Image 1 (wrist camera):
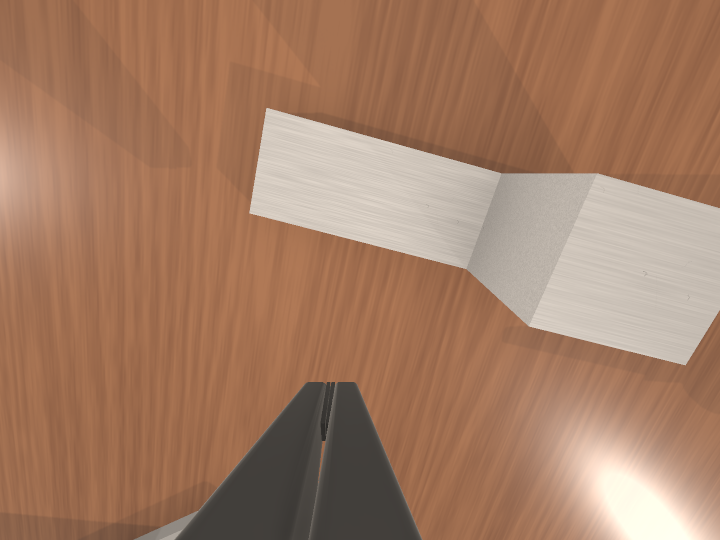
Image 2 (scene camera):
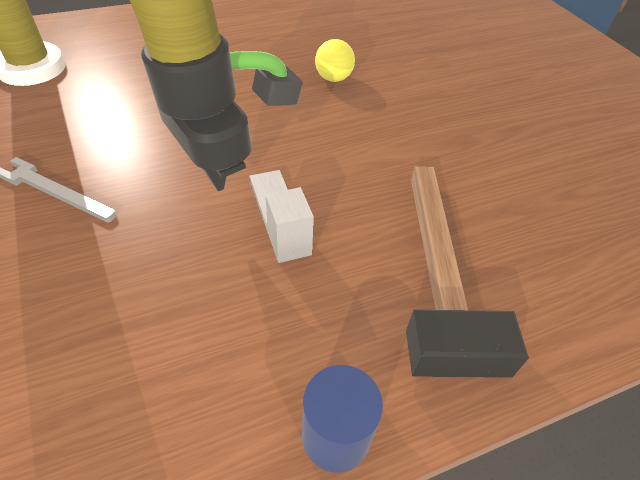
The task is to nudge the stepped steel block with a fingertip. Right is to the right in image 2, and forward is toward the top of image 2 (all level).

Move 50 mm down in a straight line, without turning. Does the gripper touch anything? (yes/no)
yes
